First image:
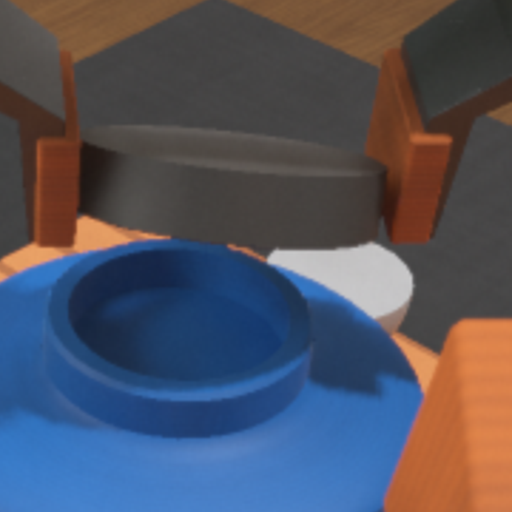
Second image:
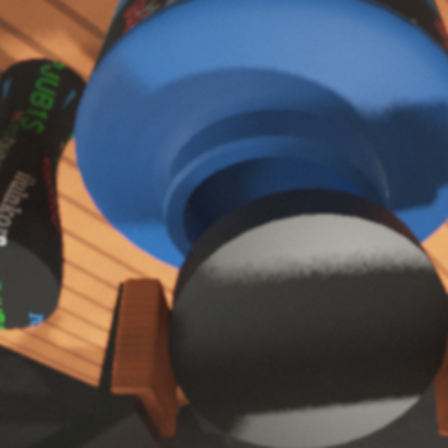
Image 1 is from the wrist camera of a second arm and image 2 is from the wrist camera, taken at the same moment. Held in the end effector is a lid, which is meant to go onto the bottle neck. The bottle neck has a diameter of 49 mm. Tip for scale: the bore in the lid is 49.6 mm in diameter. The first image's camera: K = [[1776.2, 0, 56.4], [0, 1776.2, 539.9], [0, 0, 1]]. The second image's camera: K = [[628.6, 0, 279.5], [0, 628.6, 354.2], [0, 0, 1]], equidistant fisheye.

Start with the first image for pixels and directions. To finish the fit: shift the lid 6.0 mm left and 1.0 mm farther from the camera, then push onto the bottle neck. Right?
Not yet. Tilt the lid's rear end 24 degrees closer to the camera, pivoting on its leading end. Then make that move, and guide it straight on.
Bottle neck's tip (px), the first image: (179, 311)
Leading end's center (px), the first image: (222, 218)
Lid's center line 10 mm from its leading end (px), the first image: (229, 159)
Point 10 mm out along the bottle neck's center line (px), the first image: (183, 265)
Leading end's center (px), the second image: (305, 312)
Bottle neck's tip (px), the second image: (276, 225)
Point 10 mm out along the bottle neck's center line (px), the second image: (276, 262)
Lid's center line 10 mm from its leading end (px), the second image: (312, 341)
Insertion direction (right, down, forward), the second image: [0.00, -0.87, 0.50]
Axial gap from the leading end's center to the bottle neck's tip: 20.8 mm
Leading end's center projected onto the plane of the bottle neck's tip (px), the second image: (303, 232)
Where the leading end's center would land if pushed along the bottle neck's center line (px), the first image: (212, 317)
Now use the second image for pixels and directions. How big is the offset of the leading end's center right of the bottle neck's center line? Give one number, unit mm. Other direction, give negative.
5.7
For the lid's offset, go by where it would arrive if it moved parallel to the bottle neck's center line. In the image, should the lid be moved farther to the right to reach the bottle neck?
No
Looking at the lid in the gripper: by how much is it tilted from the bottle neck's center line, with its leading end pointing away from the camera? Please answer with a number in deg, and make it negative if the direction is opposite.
23
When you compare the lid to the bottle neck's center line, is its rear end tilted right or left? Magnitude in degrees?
Right, 6 degrees
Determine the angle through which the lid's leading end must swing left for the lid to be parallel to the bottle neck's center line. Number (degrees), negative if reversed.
-6
